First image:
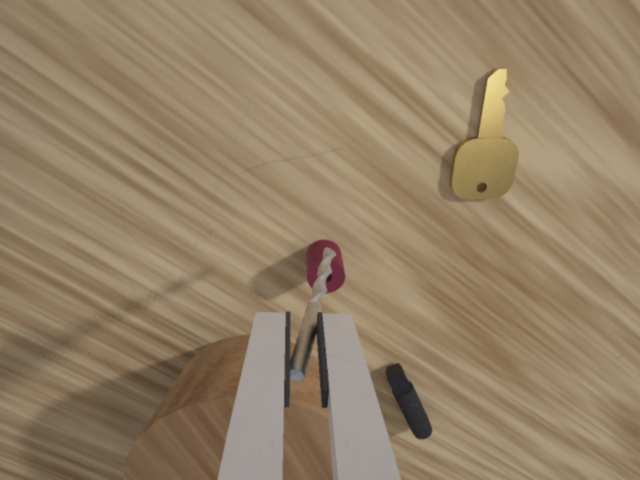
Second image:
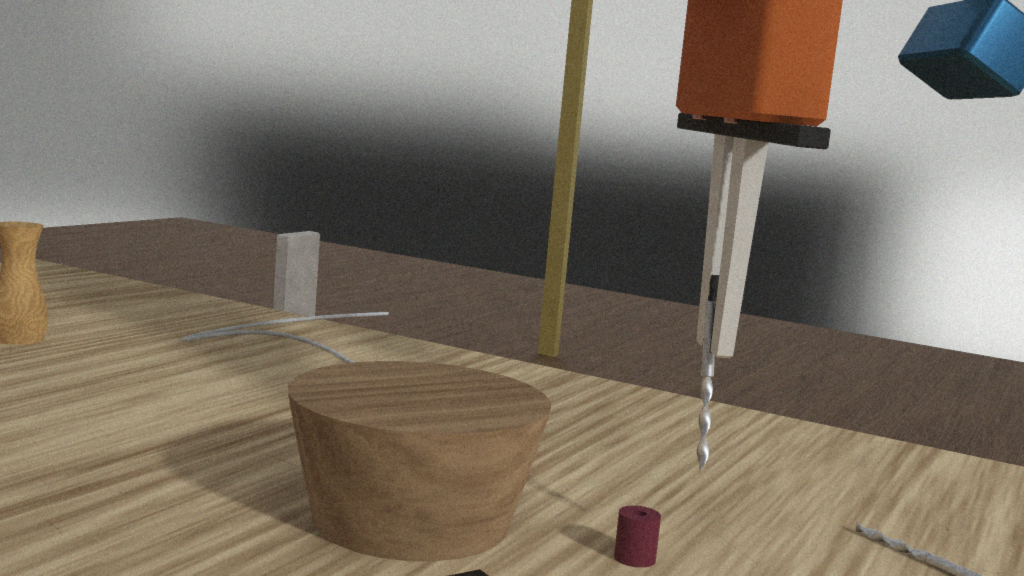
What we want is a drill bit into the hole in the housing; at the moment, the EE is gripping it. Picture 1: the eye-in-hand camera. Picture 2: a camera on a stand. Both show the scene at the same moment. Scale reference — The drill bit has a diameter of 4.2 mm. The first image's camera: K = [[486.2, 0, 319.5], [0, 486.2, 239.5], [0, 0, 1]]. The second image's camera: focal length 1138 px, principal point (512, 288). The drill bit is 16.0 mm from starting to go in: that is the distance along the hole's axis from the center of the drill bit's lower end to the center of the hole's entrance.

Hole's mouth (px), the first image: (326, 277)
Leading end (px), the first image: (330, 251)
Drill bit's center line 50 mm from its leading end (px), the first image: (301, 354)
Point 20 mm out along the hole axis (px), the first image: (329, 309)
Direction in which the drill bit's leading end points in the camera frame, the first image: [0.15, -0.45, 0.88]
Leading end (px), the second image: (701, 469)
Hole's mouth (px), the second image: (639, 513)
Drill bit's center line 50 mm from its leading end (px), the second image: (710, 321)
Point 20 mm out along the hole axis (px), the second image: (646, 456)
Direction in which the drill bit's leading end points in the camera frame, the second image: [-0.07, 1.00, -0.03]
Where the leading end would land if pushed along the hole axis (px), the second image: (696, 514)
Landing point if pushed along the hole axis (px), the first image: (327, 228)
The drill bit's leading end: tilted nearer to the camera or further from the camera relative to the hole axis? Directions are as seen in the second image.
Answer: Nearer
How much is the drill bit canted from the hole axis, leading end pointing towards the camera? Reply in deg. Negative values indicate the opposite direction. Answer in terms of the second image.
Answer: 11
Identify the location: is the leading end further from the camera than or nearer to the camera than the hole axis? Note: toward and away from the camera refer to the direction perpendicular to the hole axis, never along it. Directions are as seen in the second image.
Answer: Further
